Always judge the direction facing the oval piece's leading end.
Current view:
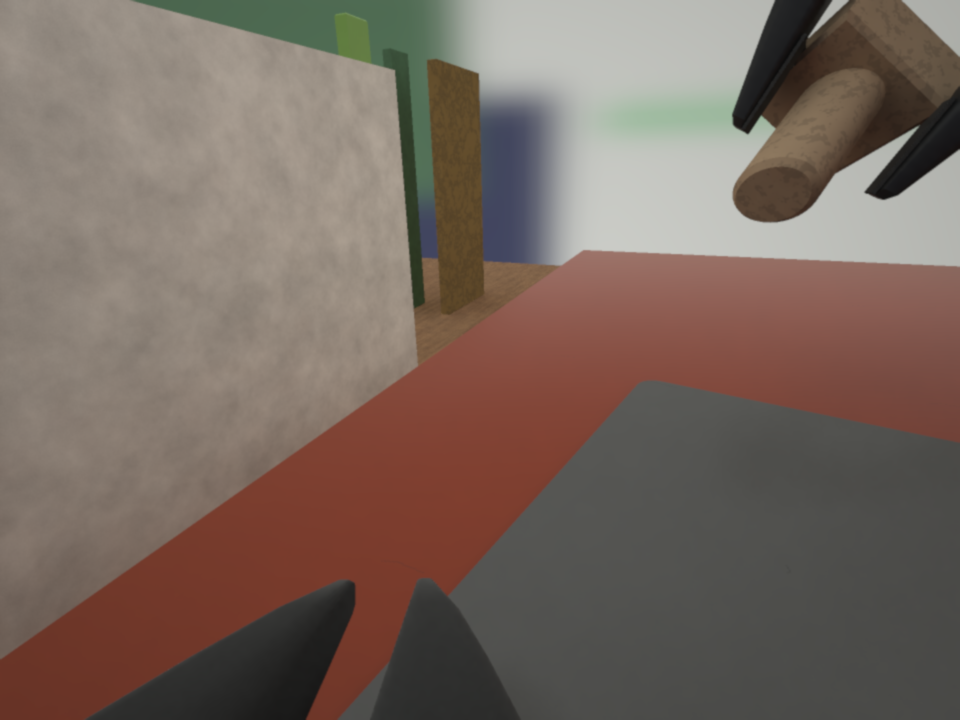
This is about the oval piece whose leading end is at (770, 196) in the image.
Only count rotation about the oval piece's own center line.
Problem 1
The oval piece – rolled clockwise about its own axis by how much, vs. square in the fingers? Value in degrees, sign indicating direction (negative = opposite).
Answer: 19
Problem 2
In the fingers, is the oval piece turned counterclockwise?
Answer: no
